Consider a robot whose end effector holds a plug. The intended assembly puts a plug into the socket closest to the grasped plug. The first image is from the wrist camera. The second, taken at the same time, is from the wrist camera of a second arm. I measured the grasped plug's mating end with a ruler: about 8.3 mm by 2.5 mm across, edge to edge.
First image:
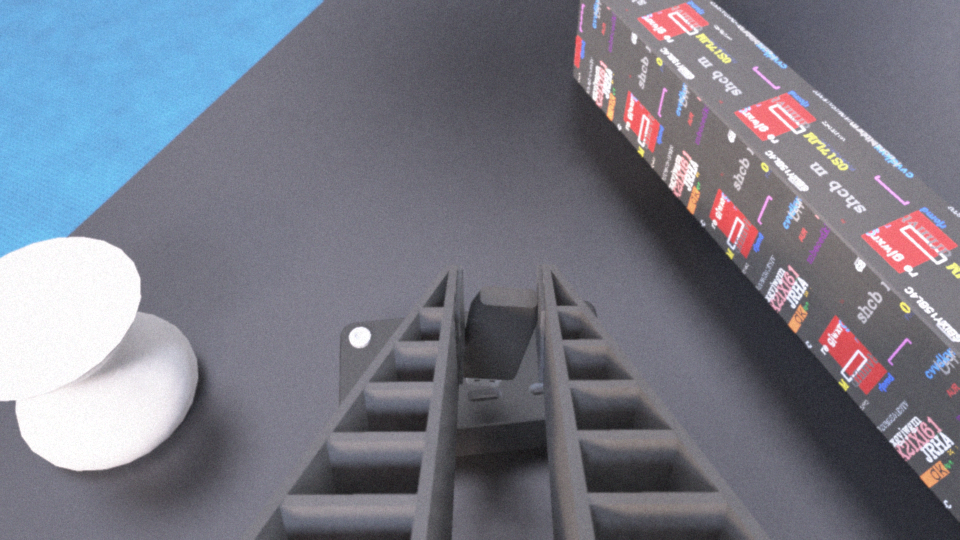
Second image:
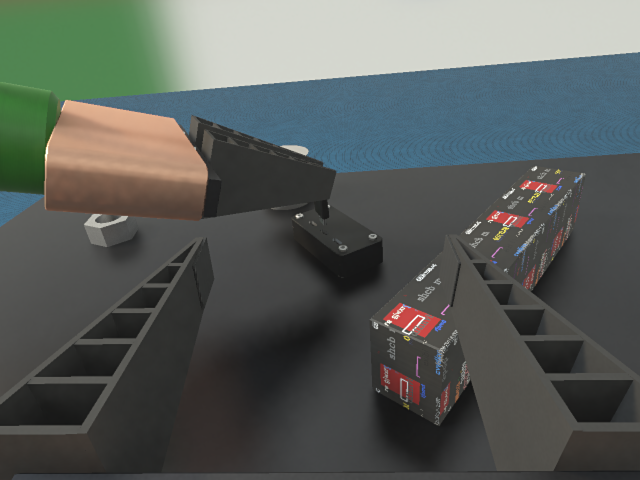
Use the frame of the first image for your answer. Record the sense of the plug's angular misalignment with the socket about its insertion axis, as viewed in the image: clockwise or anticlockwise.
clockwise

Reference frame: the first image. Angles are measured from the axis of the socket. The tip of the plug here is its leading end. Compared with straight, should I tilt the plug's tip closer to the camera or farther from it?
Closer to the camera.

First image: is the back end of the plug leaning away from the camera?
no

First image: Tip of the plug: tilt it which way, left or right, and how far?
8° to the right

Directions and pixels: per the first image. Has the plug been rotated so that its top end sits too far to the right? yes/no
yes
